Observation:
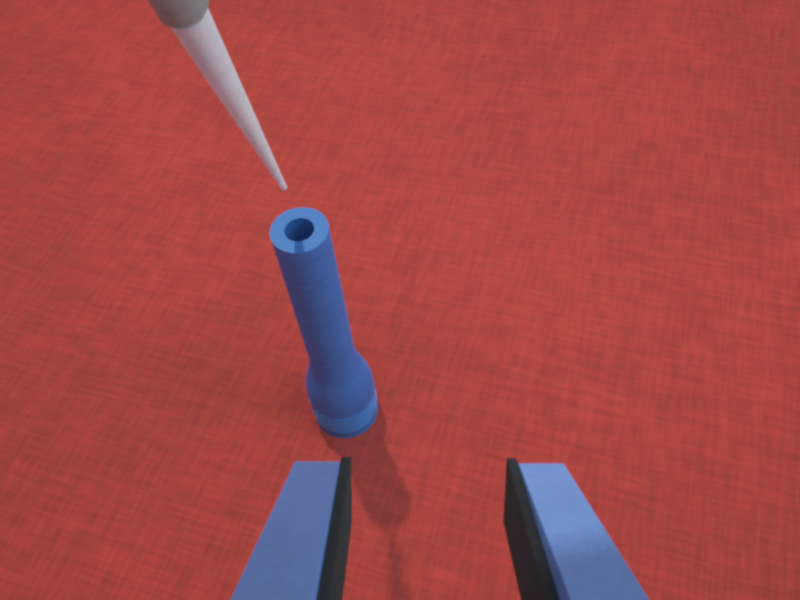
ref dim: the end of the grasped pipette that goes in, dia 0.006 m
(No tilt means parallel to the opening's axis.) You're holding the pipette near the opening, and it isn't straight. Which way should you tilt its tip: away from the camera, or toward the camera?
toward
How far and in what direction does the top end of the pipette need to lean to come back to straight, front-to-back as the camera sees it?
13.3° away from the camera
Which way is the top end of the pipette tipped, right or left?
It's tipped left.
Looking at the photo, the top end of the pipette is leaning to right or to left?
left
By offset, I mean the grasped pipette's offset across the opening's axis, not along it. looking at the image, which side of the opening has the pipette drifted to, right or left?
left
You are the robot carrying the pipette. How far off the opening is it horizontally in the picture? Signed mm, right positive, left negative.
-0.8 mm
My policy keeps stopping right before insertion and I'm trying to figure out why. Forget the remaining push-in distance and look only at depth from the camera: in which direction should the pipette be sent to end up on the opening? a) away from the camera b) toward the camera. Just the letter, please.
b
